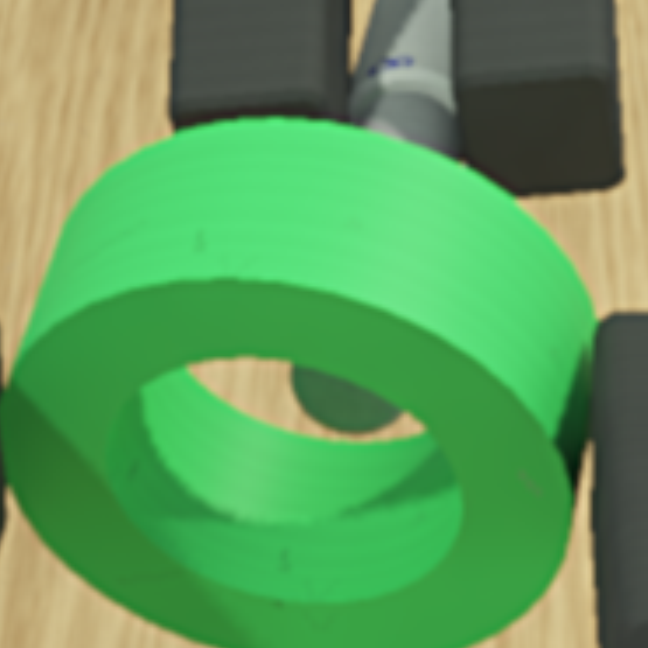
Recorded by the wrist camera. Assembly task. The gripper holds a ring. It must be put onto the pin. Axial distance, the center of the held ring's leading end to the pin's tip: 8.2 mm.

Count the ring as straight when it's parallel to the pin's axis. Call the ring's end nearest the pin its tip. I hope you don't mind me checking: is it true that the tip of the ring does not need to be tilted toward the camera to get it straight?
Yes
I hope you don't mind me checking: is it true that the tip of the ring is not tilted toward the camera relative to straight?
No
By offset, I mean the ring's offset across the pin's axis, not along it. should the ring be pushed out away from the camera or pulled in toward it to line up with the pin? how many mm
pushed out away from the camera, 7.4 mm
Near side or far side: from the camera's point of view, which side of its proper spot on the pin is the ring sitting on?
Near side
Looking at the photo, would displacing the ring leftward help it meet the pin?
No
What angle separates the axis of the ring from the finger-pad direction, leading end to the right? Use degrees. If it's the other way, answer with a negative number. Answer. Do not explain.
9
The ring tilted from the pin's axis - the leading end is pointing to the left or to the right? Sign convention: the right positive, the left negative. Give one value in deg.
1
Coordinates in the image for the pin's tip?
(351,384)
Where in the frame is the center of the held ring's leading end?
(326,323)
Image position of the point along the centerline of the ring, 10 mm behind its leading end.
(287,468)
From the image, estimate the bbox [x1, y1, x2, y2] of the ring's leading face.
[53, 117, 603, 508]
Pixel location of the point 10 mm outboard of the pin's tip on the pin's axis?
(331,472)
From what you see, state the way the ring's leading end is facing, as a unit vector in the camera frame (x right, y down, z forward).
[0.14, -0.69, 0.71]
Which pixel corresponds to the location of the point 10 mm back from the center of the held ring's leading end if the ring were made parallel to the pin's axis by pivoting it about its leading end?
(303,414)
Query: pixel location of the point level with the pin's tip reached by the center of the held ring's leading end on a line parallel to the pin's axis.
(344,256)
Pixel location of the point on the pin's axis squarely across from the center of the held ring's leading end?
(334,455)
